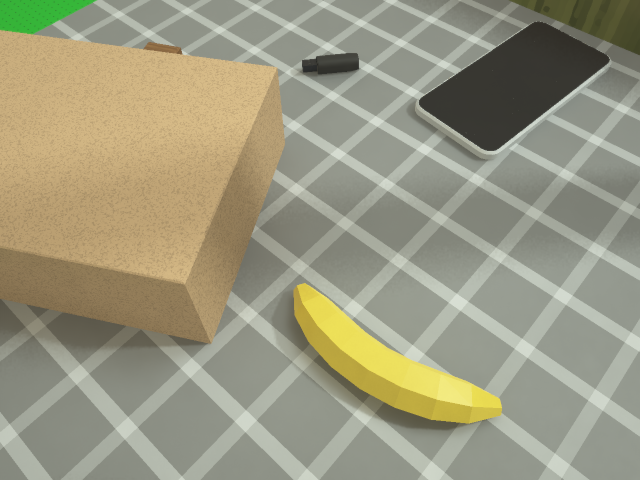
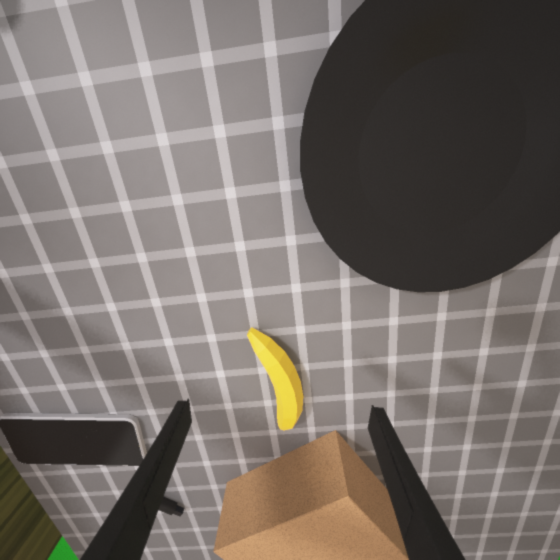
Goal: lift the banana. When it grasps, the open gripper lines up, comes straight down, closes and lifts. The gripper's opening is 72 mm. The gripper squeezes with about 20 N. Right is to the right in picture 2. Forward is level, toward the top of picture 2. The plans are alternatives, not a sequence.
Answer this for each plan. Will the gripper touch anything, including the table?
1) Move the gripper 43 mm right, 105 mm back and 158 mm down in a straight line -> Yes
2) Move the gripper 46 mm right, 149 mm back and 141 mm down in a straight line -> Yes
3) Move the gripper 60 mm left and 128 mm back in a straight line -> No
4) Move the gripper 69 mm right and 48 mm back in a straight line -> No
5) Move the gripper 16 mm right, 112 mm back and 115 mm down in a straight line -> No
